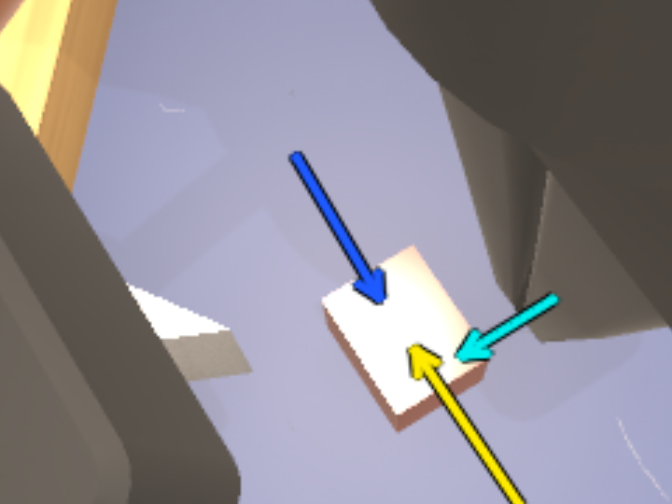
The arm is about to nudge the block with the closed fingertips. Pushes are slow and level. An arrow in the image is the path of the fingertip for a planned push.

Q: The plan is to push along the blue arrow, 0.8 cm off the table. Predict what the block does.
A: It slides along with almost no turn.
